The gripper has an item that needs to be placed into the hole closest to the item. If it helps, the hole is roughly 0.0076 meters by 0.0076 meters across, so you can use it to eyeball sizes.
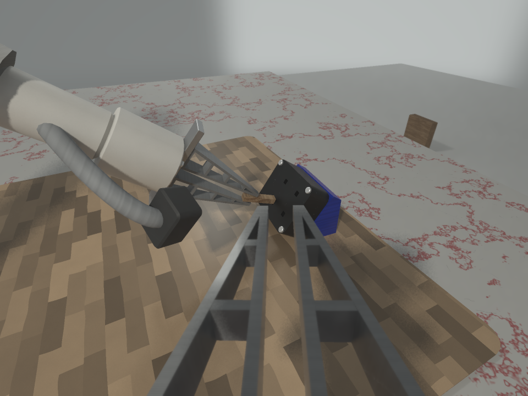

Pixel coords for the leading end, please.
(273, 199)
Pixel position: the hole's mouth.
(273, 200)
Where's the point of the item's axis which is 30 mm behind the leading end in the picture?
(249, 197)
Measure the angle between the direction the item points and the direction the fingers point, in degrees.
17°
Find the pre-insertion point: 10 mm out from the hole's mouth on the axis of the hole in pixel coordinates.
(266, 198)
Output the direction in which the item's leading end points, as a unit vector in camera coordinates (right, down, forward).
[0.89, 0.08, 0.45]
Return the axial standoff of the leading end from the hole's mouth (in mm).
2.8 mm
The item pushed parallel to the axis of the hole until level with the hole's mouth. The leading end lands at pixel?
(275, 200)
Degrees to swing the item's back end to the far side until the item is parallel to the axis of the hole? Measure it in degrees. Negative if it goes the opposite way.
-6
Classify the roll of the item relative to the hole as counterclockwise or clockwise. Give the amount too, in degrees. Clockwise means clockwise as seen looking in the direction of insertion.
Hard to tell from this view: somewhere between 66° clockwise and 4° clockwise. I'd look again from closer, or from another side.
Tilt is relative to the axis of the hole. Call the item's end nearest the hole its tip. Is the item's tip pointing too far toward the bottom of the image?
No
